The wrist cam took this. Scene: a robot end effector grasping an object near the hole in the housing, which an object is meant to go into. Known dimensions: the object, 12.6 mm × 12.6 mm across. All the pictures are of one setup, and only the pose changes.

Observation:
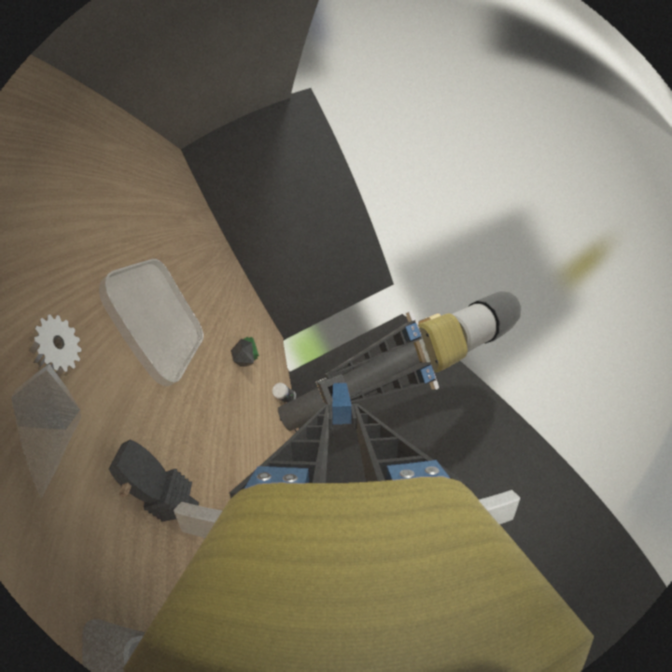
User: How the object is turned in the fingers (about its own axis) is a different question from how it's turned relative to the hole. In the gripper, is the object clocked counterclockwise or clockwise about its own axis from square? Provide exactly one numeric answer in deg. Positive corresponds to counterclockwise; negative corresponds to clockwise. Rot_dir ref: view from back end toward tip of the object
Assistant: 0

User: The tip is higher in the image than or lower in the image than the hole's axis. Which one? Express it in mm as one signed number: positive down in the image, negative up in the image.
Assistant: -2

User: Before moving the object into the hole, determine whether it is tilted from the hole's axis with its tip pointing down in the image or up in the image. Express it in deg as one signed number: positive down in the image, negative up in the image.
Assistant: -8
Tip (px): [340, 389]
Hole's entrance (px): [335, 390]
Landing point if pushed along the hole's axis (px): [336, 388]

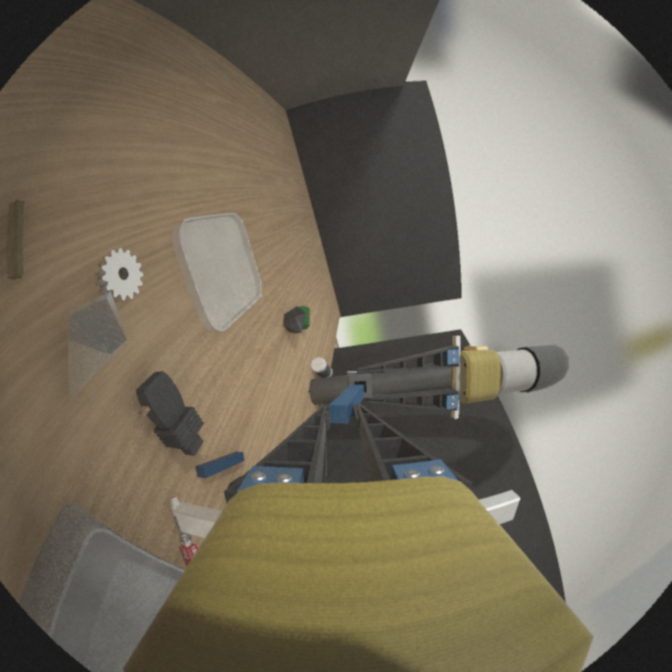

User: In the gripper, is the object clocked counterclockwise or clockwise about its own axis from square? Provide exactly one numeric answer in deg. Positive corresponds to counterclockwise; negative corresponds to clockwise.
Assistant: 0

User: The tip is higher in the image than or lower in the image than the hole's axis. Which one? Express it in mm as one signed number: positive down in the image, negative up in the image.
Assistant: -1

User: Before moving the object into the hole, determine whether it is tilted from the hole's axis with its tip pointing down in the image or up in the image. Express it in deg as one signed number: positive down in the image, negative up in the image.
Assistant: 0
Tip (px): [356, 391]
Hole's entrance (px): [360, 387]
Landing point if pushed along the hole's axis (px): [354, 386]

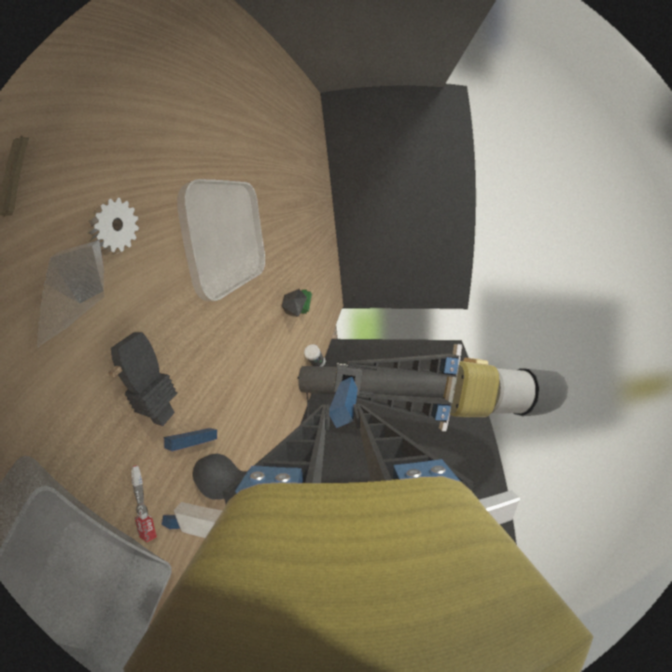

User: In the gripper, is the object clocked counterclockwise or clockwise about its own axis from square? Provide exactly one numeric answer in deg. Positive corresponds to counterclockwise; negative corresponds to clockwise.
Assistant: +26

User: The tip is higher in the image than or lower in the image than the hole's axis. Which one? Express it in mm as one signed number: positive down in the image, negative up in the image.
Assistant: +2

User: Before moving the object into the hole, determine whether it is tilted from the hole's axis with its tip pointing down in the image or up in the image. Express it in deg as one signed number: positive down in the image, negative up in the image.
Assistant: -4
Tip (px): [348, 385]
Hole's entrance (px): [348, 381]
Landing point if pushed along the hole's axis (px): [348, 383]

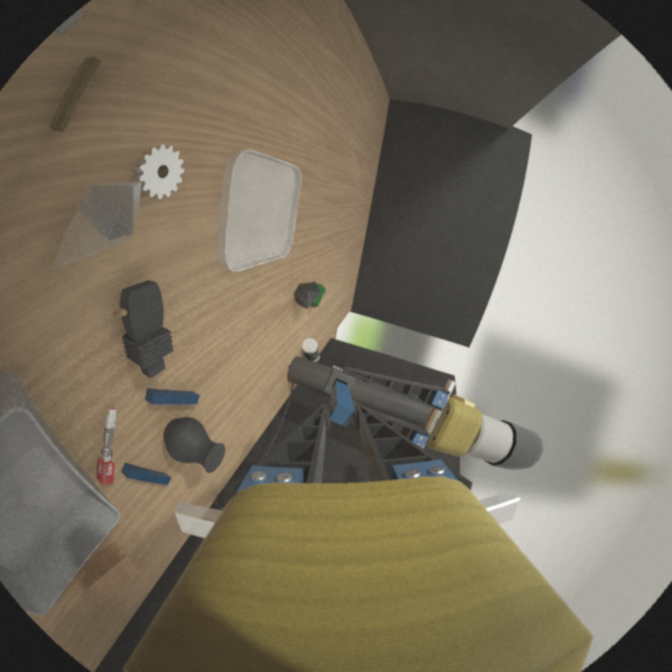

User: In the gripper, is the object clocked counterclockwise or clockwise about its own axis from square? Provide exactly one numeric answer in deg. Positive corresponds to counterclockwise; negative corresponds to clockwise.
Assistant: -25

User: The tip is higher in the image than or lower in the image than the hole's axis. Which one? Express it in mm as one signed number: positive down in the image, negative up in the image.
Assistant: 0

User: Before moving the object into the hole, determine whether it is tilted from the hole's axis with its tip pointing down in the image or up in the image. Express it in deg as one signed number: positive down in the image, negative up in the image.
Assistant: 0
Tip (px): [339, 389]
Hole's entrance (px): [339, 386]
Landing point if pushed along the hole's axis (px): [339, 386]

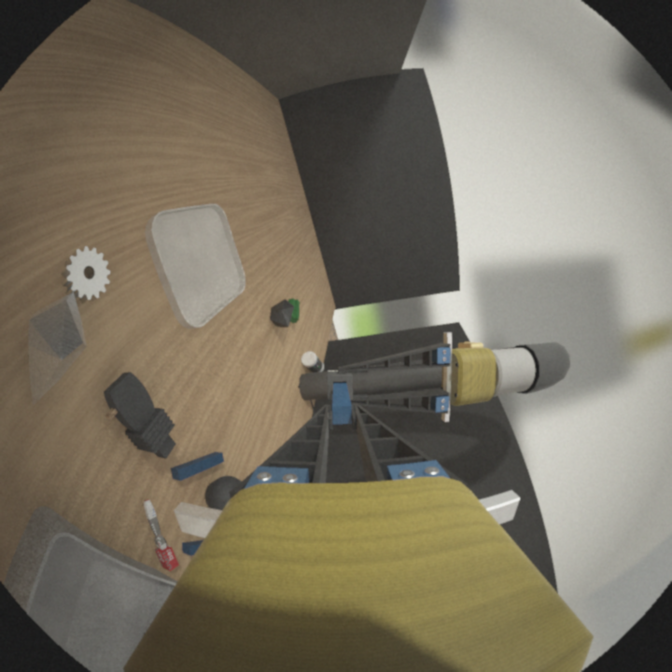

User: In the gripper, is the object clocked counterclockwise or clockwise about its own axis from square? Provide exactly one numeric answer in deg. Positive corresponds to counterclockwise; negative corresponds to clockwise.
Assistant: 0

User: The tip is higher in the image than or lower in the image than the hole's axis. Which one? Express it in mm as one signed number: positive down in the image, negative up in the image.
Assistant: 0

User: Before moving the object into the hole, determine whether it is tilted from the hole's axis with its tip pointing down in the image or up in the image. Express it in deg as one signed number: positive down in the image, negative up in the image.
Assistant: 0
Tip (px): [340, 389]
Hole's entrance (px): [340, 388]
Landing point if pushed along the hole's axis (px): [340, 388]

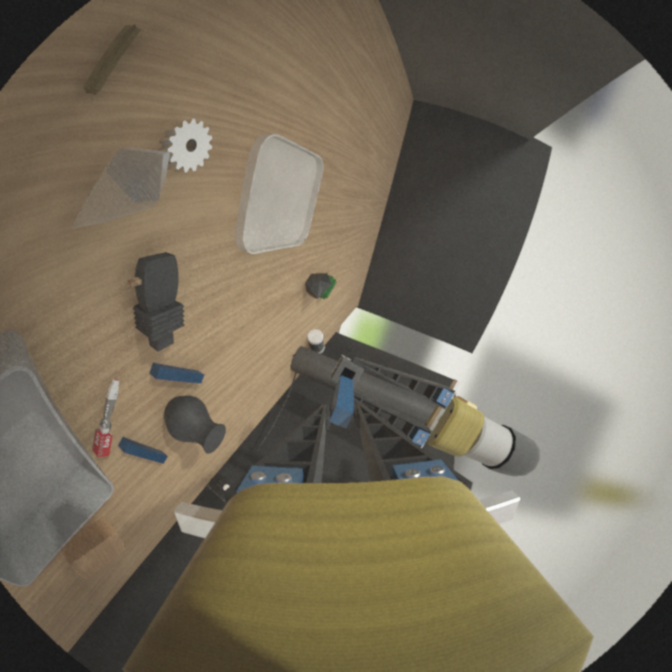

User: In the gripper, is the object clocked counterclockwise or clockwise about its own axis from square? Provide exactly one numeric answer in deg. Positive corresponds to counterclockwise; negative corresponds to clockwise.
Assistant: -25

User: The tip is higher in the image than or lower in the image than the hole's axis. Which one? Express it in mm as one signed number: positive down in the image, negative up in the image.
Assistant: +5

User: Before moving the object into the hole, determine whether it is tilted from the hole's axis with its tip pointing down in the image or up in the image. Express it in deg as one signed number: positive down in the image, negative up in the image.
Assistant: -4
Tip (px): [344, 383]
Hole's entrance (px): [347, 375]
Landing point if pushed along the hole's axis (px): [344, 380]
